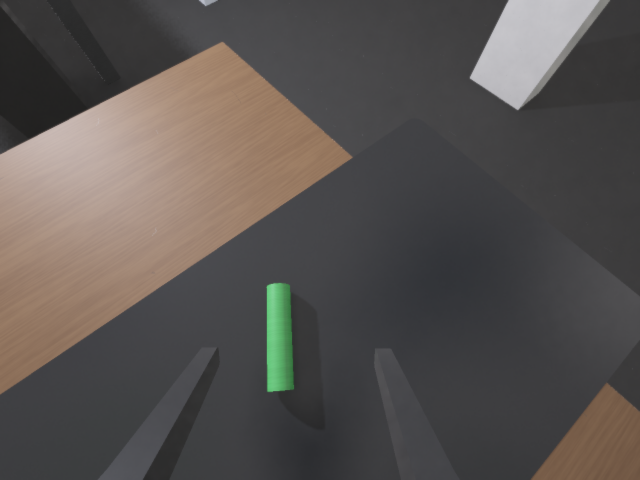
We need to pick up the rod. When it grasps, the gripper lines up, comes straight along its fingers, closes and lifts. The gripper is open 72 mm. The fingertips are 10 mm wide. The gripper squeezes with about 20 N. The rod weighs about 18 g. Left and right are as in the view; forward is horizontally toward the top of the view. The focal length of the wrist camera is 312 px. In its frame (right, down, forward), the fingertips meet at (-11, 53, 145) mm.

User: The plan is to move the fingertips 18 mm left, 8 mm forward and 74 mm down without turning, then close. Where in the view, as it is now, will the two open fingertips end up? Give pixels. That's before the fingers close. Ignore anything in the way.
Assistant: (225, 349) and (329, 350)

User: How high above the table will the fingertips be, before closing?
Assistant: 26 mm

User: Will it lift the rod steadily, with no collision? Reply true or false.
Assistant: false
